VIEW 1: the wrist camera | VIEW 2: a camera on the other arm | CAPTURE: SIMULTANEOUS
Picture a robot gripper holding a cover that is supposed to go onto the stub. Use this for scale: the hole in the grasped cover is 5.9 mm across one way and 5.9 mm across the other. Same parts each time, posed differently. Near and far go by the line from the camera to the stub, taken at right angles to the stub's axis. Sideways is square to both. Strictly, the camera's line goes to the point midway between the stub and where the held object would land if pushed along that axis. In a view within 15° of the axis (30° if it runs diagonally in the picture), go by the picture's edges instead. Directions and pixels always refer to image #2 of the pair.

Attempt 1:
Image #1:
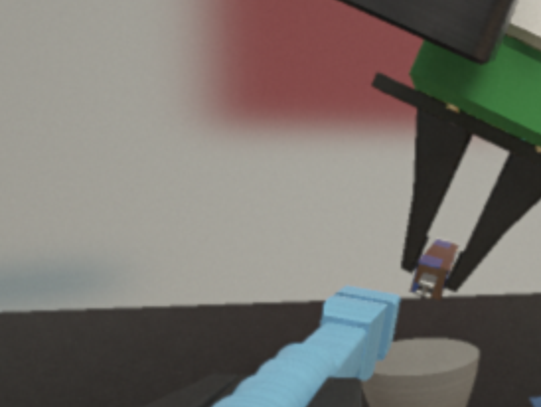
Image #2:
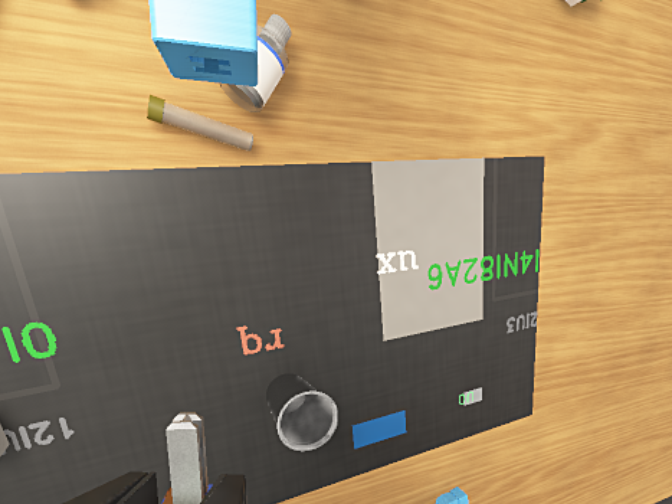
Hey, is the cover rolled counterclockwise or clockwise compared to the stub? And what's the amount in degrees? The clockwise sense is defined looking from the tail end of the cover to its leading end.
Counterclockwise, 5.3 degrees
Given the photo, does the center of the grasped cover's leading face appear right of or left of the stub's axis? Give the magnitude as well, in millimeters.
Right, 8.5 mm
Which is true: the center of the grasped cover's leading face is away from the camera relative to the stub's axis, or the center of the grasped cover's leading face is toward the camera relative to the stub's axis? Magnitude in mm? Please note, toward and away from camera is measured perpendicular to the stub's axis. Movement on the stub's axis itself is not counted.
Toward, 4.3 mm
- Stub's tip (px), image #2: (184, 417)

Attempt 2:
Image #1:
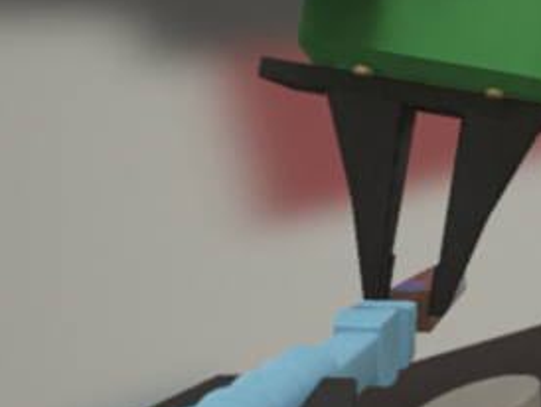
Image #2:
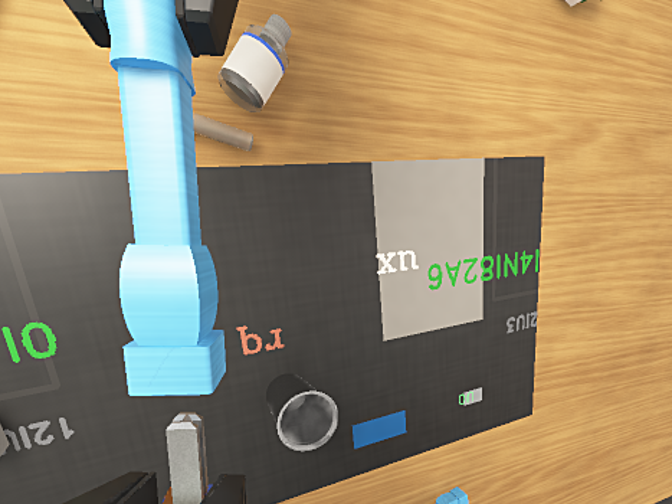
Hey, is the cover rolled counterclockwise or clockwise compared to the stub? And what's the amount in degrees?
0.0 degrees
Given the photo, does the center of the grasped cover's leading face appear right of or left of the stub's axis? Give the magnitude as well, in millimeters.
0.0 mm
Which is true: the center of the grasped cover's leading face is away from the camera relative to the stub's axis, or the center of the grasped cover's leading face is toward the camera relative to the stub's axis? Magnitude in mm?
0.0 mm
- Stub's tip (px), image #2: (184, 417)

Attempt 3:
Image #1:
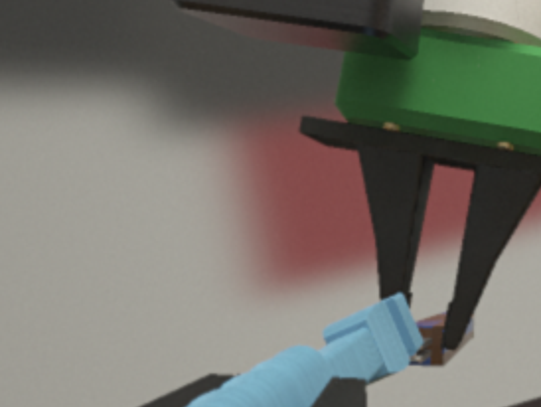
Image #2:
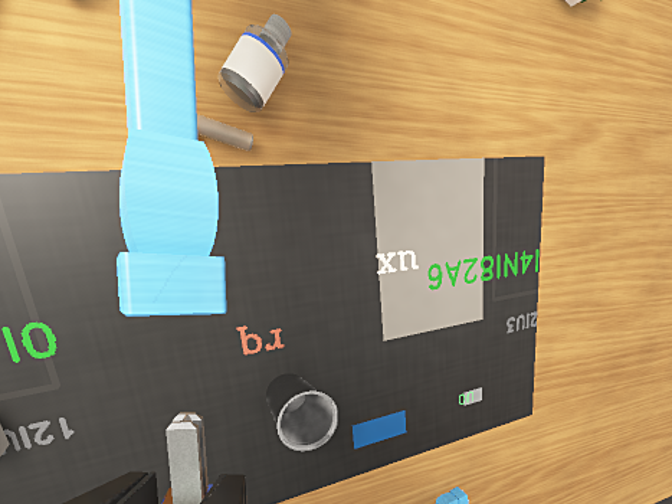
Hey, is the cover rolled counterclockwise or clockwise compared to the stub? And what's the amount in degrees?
Counterclockwise, 25.1 degrees
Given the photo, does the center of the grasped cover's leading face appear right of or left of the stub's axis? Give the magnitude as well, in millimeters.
Left, 0.6 mm
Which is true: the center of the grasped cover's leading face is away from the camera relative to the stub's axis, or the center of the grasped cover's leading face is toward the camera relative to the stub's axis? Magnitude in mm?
Toward, 8.9 mm
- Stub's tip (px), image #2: (184, 417)

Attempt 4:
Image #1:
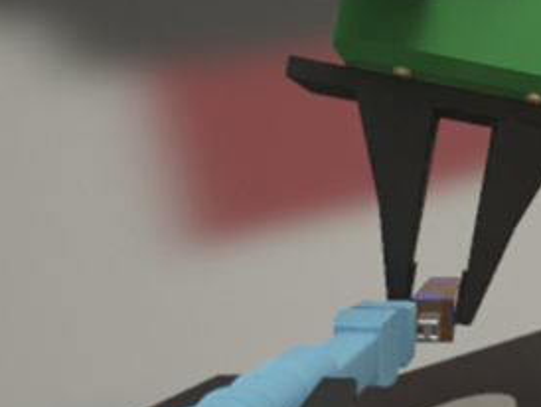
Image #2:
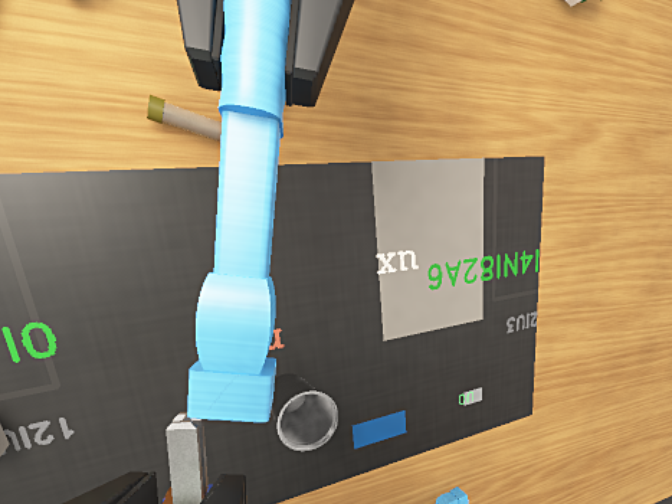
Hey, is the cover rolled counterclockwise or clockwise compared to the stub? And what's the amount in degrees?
Counterclockwise, 0.2 degrees
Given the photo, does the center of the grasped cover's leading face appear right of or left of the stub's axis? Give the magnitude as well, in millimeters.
Right, 9.4 mm
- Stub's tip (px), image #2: (184, 417)

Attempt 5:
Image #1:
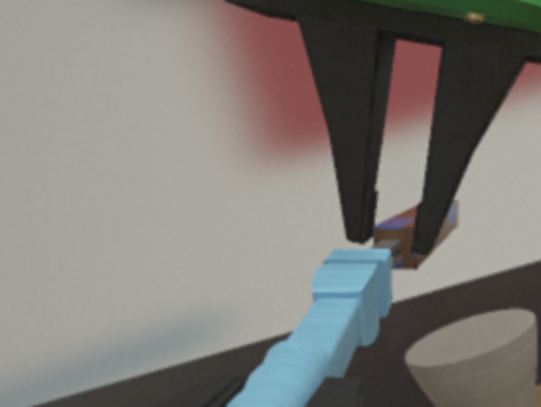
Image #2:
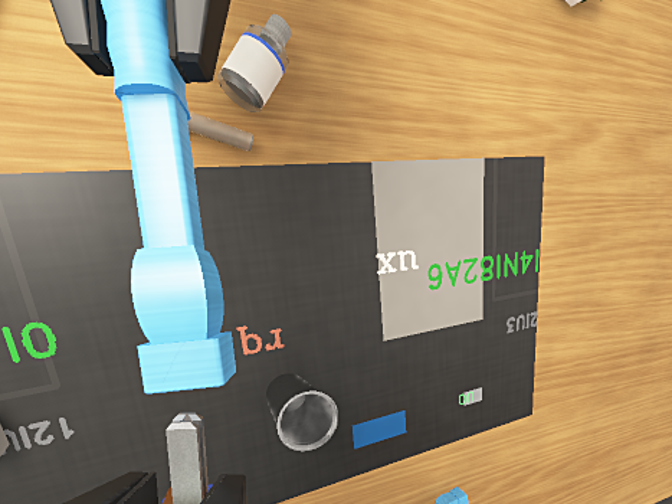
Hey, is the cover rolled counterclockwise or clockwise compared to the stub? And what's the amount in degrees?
0.0 degrees
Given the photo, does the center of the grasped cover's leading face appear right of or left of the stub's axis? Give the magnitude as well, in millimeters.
Right, 2.4 mm
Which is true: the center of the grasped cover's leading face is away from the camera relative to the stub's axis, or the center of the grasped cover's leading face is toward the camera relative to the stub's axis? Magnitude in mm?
Away, 2.0 mm
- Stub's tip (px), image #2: (184, 417)
